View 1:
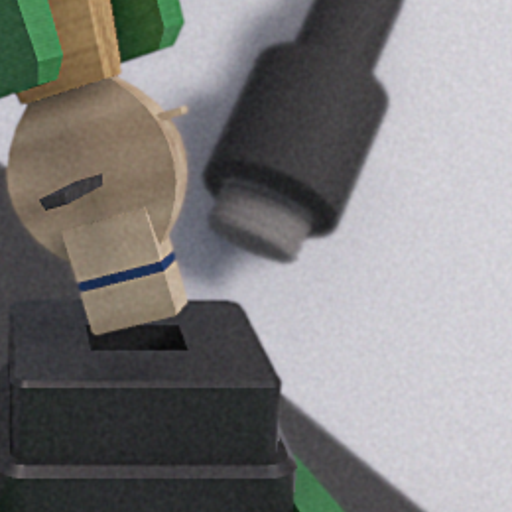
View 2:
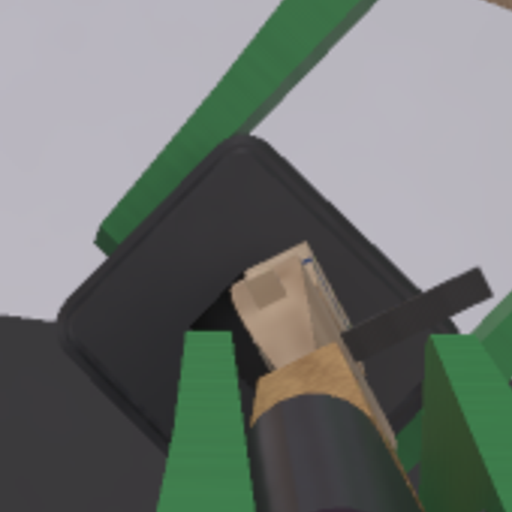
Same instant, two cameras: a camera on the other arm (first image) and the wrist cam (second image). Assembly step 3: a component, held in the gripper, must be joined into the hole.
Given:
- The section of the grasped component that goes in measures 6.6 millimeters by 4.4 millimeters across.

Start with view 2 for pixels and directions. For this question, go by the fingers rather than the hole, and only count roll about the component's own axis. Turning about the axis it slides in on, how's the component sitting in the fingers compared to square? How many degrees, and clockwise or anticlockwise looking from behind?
28 degrees anticlockwise
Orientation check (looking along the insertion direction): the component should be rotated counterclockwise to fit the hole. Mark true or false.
True
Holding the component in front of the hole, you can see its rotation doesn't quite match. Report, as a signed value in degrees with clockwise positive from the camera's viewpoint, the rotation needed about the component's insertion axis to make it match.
-18 degrees
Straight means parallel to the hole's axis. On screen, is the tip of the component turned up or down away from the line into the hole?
up
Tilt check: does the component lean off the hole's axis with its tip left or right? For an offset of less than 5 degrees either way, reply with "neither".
neither
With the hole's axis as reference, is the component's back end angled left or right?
right
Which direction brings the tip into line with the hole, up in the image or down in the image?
down
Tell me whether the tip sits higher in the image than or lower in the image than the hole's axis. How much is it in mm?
higher, 2.7 mm
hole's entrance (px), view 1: (135, 337)
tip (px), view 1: (141, 318)
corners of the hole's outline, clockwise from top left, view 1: (85, 324), (178, 324), (188, 350), (90, 350)
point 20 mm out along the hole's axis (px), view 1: (144, 87)
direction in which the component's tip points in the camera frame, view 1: [0.30, 0.95, 0.09]
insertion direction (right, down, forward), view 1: [0.00, 0.95, 0.31]
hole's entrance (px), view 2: (257, 338)
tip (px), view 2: (298, 297)
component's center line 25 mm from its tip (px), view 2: (336, 465)
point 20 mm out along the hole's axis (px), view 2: (254, 342)
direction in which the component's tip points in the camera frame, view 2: [0.01, -0.21, 0.98]
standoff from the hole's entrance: 3.0 mm
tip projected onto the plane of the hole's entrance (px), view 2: (297, 297)
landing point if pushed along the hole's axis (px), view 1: (140, 356)
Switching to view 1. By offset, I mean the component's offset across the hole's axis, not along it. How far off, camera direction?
3.9 mm too close to the camera.
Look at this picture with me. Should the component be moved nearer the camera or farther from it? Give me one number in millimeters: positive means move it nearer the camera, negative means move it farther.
-3.9 mm
